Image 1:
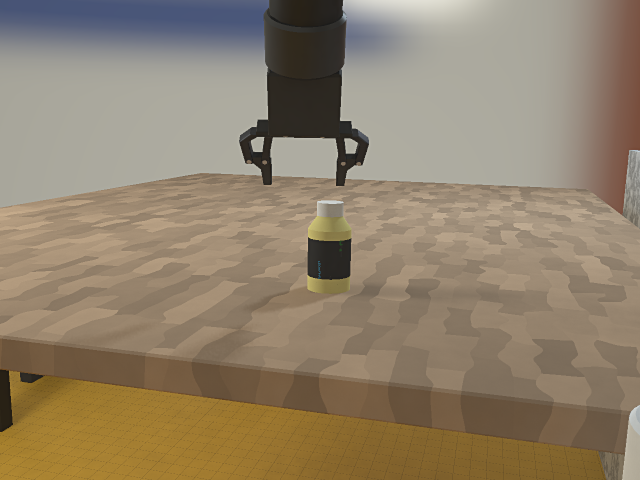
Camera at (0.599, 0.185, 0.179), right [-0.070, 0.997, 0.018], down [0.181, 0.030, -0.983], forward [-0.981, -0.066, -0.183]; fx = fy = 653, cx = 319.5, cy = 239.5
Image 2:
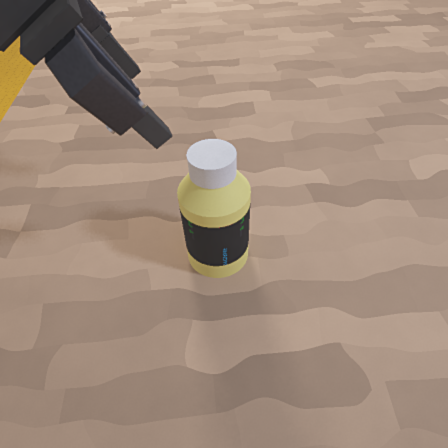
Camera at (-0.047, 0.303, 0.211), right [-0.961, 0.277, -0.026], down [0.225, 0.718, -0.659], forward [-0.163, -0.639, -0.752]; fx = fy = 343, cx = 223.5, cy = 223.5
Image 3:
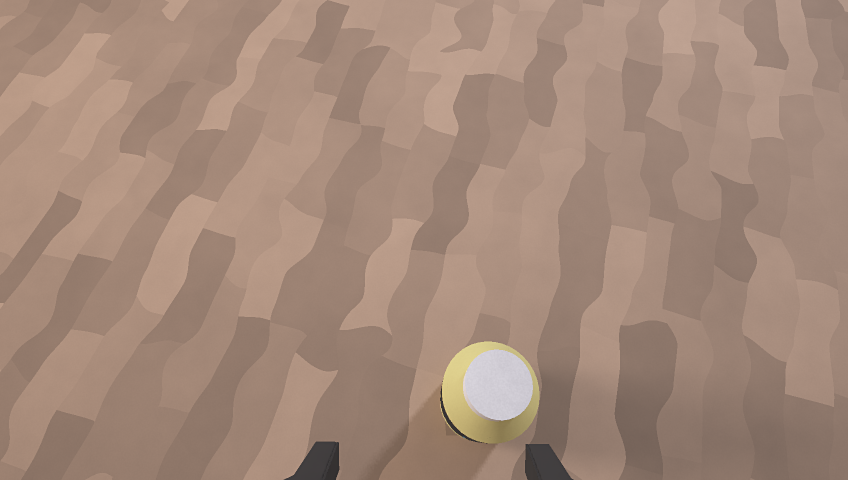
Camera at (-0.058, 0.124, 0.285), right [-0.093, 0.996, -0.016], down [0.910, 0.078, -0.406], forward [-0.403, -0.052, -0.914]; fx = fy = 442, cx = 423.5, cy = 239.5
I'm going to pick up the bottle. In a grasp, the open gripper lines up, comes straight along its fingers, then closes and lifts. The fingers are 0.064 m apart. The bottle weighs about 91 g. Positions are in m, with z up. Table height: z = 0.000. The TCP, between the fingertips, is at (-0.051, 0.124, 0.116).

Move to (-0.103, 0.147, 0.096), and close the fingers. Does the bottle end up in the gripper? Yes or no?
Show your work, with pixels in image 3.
Open fingertips: (420, 326) and (570, 327)
Their height above the table: 0.096 m
Way in: clear.
Between the pads: nothing. They close 0.004 m to the side of it.
Answer: No
